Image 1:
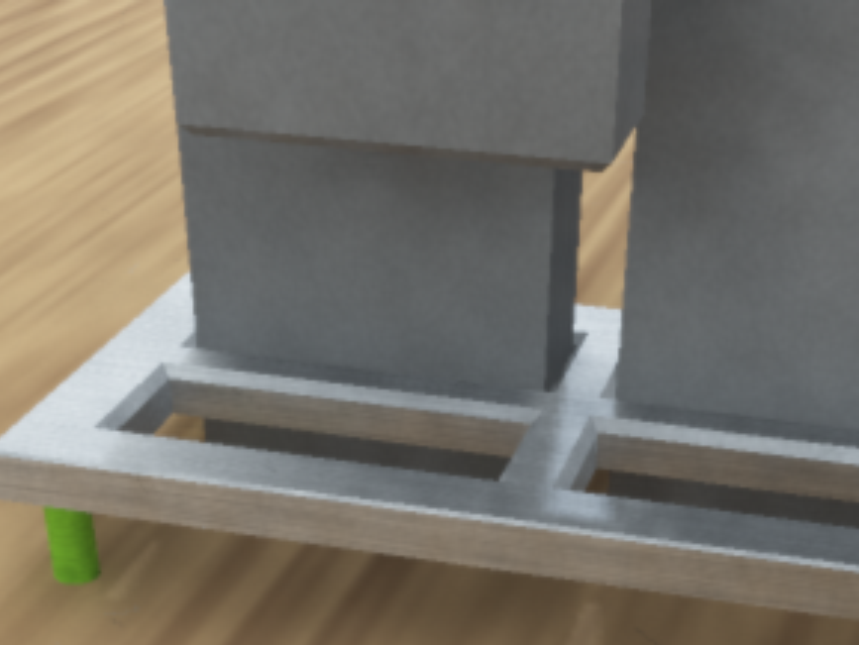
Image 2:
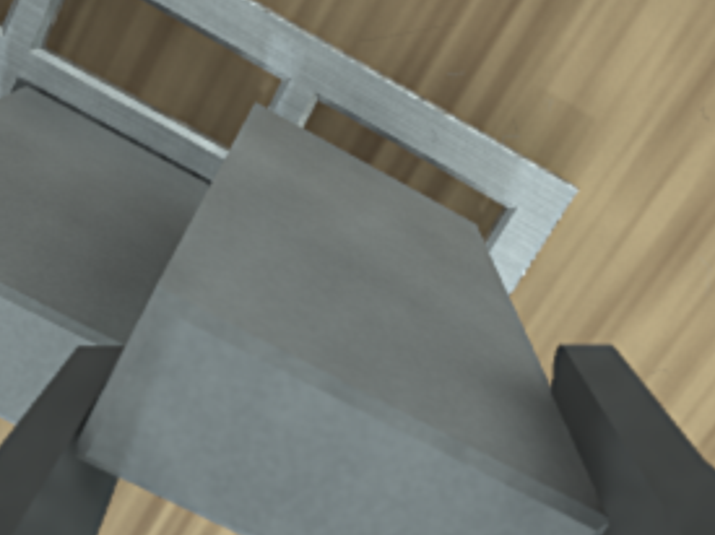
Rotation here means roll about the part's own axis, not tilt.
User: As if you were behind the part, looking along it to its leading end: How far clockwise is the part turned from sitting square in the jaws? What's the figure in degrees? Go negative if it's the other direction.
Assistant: +29
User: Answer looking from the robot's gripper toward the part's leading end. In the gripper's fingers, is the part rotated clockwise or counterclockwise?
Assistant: clockwise
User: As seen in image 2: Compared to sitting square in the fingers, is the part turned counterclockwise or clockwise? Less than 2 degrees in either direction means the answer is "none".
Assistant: clockwise
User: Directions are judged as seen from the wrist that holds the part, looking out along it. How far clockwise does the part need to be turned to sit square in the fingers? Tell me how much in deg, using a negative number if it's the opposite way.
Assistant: -29
